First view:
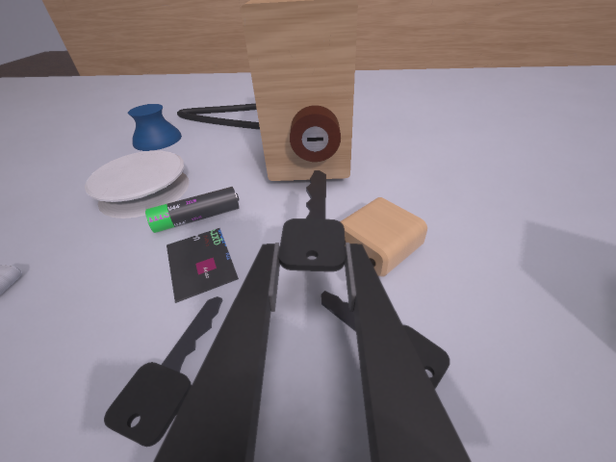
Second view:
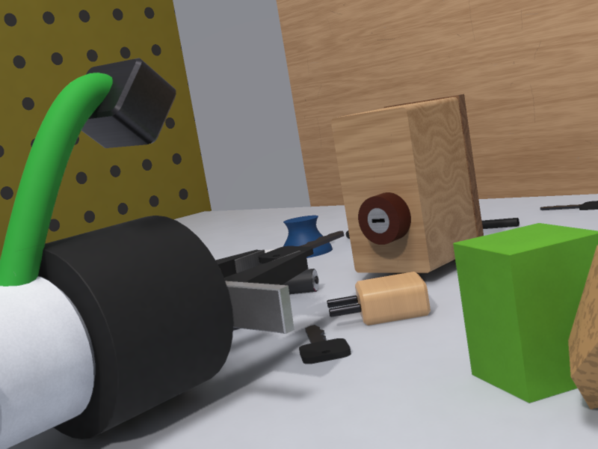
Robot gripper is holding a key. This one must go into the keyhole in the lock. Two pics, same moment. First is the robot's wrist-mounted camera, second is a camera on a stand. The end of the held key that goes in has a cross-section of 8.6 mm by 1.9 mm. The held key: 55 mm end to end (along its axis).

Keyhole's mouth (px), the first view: (315, 139)
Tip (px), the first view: (317, 172)
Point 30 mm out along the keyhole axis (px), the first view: (315, 167)
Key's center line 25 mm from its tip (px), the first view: (314, 207)
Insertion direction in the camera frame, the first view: [0.00, -0.65, 0.76]
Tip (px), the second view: (341, 232)
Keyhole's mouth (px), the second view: (378, 220)
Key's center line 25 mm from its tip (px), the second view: (311, 244)
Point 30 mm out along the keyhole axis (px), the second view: (347, 232)
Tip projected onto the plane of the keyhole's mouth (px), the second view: (378, 218)
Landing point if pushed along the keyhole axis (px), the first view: (316, 137)

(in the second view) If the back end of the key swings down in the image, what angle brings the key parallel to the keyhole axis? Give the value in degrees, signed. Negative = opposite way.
-1

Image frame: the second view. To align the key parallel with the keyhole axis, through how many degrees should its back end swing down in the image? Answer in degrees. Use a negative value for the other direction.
-1

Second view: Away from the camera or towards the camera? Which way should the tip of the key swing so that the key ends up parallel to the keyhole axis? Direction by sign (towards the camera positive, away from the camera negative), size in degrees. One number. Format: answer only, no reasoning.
-3

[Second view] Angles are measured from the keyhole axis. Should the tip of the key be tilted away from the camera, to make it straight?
Yes

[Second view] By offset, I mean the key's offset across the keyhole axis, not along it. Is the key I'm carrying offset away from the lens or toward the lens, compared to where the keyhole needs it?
It's offset toward the lens.

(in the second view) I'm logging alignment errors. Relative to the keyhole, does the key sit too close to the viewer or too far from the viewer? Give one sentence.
It sits too close to the viewer.
